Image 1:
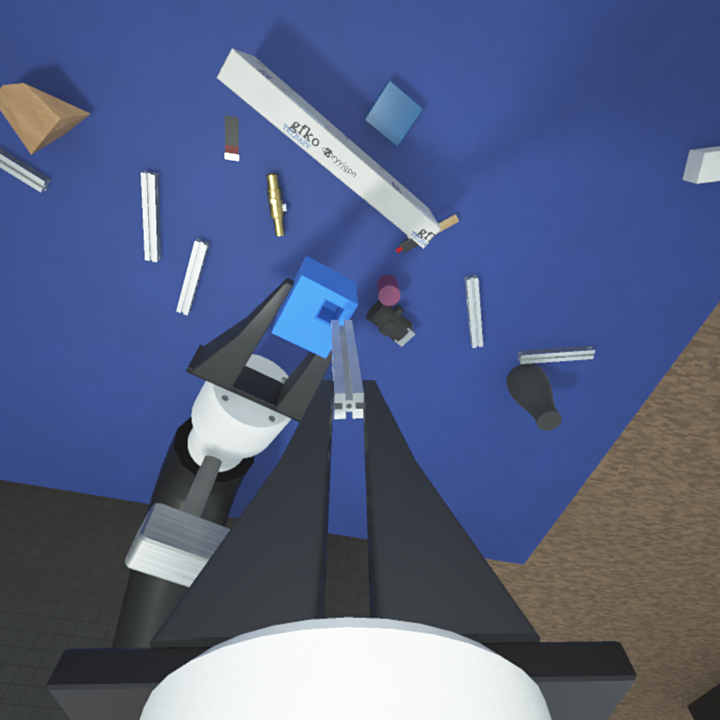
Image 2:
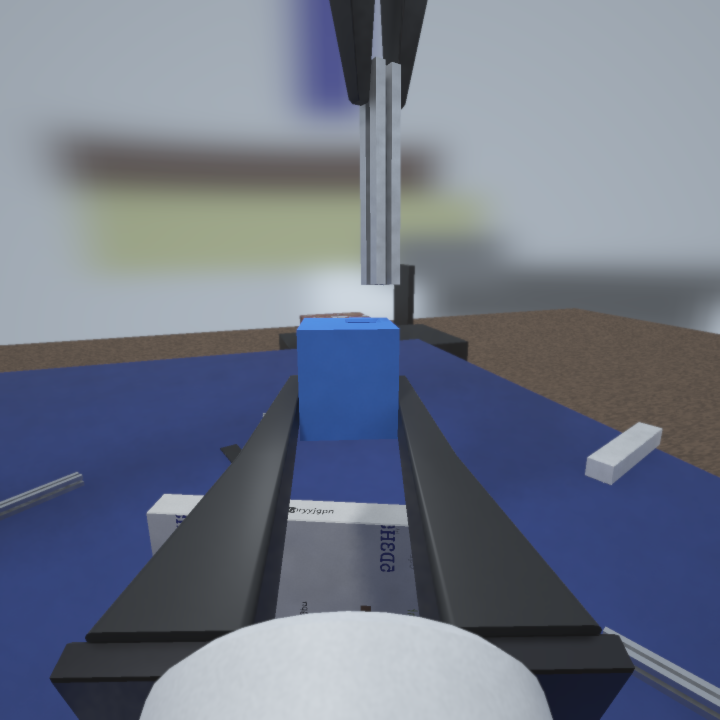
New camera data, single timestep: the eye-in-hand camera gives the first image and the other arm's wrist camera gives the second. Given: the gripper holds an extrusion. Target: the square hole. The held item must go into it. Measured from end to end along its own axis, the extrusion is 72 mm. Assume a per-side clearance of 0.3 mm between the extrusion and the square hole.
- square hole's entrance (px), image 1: (330, 313)
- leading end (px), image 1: (341, 329)
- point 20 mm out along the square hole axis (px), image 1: (329, 330)
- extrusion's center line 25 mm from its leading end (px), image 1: (343, 350)
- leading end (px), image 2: (380, 284)
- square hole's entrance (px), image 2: (362, 320)
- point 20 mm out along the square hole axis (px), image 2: (362, 264)
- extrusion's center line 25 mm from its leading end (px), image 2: (380, 212)
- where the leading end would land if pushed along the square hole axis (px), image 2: (380, 320)
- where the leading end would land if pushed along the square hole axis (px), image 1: (341, 319)
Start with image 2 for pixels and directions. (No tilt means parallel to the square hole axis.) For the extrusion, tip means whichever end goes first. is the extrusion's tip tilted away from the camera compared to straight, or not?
no
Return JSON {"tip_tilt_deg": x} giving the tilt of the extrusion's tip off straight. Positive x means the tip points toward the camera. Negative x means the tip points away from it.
{"tip_tilt_deg": 3}
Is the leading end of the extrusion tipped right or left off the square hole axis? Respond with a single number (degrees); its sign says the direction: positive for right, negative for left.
0
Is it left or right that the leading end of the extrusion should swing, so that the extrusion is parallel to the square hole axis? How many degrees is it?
0°
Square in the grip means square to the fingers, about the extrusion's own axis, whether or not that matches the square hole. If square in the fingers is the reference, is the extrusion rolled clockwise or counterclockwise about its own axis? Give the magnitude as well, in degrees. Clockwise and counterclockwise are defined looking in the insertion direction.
0°
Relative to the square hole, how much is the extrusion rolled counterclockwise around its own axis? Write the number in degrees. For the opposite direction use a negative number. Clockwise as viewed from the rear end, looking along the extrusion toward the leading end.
29
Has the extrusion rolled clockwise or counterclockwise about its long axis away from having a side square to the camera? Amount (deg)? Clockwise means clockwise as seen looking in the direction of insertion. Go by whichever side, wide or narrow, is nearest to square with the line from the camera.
35° counterclockwise
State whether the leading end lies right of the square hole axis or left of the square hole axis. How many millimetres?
6.3 mm right
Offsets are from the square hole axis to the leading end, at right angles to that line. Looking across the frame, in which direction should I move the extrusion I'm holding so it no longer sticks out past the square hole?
To the left.
